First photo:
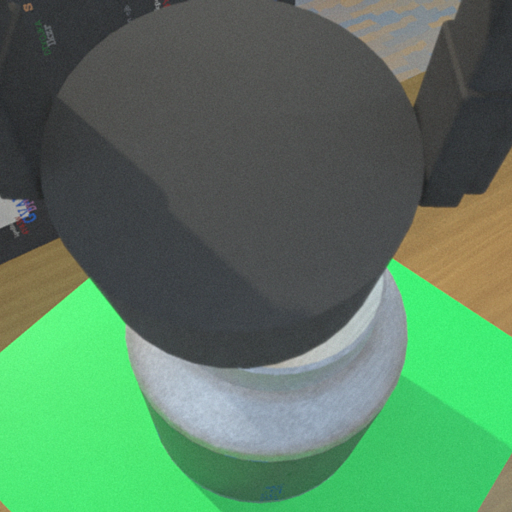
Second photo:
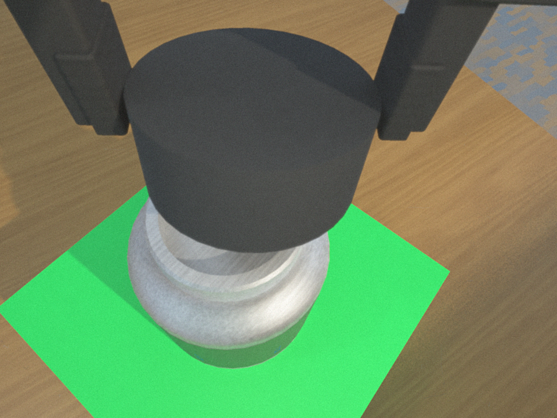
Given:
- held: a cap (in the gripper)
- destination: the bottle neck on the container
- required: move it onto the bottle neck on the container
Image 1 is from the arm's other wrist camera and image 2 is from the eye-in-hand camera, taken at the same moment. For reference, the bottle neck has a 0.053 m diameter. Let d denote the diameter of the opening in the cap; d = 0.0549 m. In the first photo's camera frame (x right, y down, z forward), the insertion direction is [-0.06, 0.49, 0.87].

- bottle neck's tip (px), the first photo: [274, 266]
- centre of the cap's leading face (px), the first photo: [238, 223]
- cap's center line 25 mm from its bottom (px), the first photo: [234, 152]
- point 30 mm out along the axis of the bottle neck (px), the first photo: [284, 177]
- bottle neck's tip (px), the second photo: [226, 211]
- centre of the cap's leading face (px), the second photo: [252, 168]
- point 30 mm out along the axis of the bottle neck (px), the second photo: [219, 154]
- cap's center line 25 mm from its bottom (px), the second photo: [256, 89]
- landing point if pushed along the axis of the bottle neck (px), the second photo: [253, 203]
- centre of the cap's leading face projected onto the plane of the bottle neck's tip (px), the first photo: [237, 277]

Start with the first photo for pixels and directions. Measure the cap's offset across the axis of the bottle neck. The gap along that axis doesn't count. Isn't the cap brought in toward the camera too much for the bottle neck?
Yes

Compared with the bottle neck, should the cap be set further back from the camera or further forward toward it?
Further back

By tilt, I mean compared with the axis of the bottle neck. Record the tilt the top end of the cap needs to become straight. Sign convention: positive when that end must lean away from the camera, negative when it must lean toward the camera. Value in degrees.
11.9°

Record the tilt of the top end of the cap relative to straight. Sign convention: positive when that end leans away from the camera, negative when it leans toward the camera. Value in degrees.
-11.9°

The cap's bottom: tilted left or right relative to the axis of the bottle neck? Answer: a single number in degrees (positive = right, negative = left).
0.9

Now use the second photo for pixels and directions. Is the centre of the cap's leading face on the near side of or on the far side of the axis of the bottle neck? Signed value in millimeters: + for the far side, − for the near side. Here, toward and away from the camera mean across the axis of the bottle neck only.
2.4

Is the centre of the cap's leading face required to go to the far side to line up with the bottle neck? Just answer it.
no
